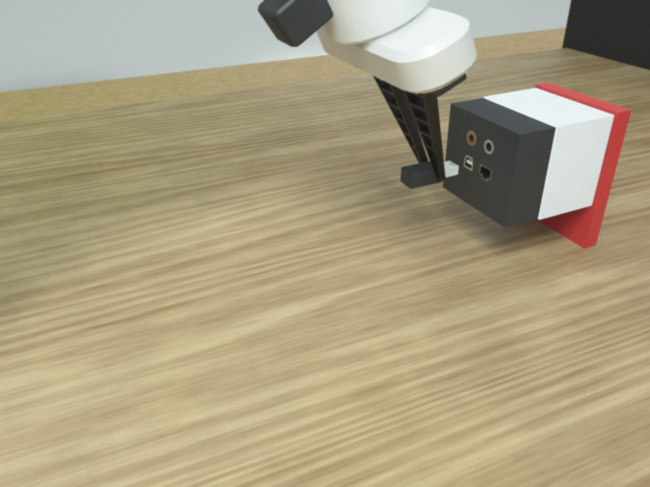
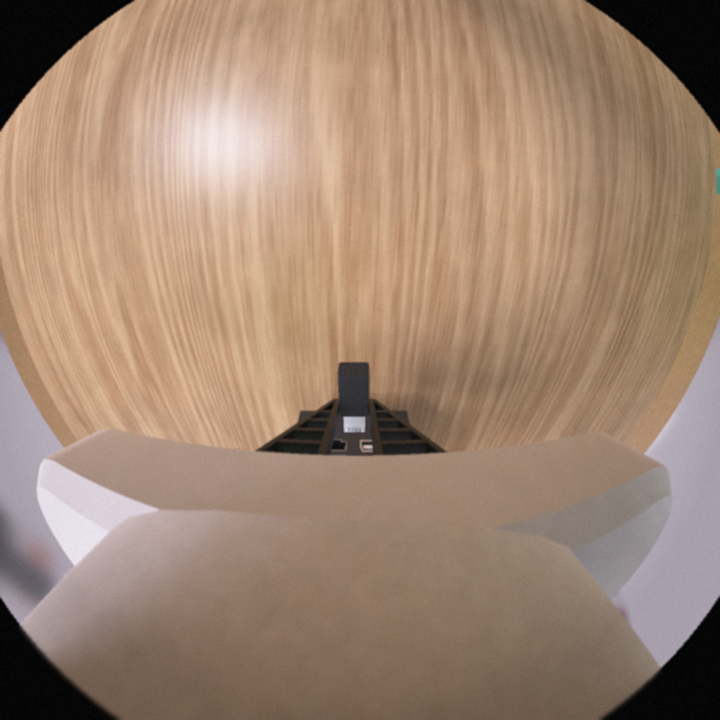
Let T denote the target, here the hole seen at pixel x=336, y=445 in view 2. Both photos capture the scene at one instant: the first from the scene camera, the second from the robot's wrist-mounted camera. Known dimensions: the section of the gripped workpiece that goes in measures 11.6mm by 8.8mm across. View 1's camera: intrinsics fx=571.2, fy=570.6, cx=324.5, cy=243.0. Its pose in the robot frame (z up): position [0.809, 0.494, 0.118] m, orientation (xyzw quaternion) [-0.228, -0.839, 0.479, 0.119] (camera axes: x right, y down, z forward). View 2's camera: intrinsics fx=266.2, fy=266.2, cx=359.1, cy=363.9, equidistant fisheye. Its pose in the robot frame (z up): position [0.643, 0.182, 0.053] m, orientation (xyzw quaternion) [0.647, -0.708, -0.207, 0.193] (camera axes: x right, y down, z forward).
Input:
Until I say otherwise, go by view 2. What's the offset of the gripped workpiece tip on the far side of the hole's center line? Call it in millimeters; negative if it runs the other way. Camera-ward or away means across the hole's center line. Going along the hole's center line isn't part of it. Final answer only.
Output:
-4

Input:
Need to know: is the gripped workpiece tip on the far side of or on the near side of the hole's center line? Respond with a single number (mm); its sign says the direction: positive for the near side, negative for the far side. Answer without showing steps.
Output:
+4

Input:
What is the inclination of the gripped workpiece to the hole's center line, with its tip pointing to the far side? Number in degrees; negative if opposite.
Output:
0

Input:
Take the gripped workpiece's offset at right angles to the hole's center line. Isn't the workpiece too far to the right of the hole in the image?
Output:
Yes

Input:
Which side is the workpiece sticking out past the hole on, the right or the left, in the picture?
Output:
right
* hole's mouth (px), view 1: (485, 172)
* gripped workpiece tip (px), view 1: (454, 167)
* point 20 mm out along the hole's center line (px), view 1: (463, 177)
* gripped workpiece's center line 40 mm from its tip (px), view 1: (408, 177)
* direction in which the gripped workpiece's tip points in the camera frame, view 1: [0.91, -0.23, 0.35]
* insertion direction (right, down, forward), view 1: [0.91, -0.23, 0.35]
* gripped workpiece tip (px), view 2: (354, 428)
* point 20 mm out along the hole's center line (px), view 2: (334, 424)
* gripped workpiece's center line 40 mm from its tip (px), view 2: (353, 372)
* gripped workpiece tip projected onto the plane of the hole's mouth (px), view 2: (355, 449)
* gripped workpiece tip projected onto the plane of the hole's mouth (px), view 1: (475, 162)
